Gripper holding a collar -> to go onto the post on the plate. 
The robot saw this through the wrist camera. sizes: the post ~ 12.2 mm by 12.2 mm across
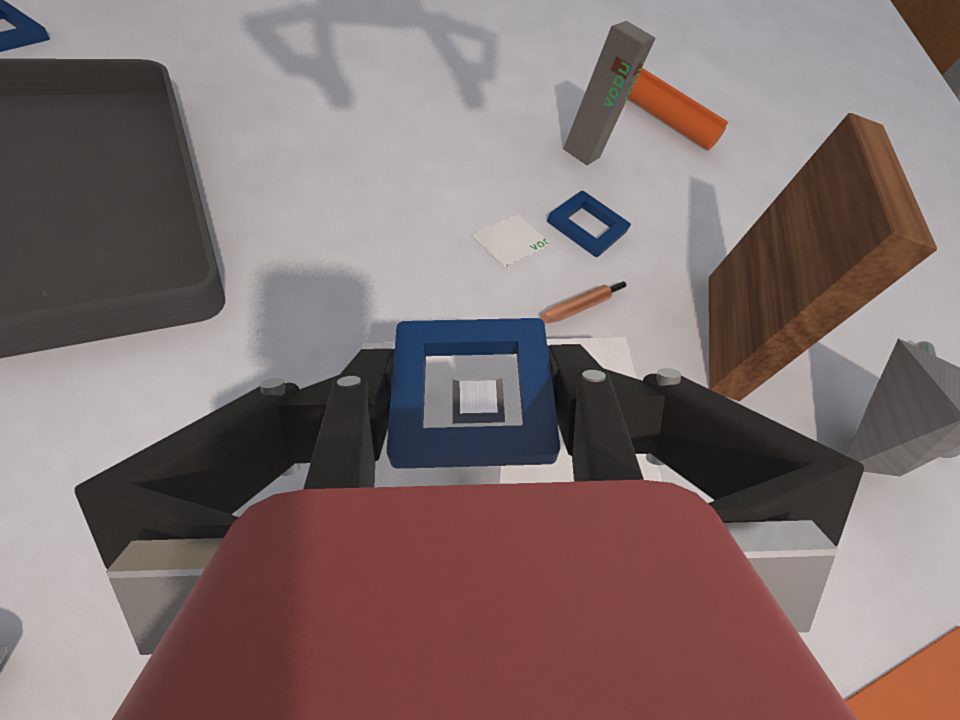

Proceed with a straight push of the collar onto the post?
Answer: Yes. It's lined up and straight, so push it straight on.
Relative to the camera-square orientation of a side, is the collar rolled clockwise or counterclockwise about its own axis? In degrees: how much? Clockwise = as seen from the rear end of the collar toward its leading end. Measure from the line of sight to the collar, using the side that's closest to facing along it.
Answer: 0°
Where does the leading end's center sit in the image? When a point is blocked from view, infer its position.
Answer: (472, 394)
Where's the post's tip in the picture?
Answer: (478, 396)
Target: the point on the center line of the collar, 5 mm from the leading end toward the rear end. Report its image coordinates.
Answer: (472, 383)
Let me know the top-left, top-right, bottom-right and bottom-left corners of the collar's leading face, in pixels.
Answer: (399, 334), (541, 331), (558, 464), (389, 469)
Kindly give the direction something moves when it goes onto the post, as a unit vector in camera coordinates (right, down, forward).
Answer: [0.00, 0.56, 0.83]
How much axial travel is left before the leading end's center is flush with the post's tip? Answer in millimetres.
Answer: 1 mm
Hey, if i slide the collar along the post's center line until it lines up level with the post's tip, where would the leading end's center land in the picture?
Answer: (472, 396)
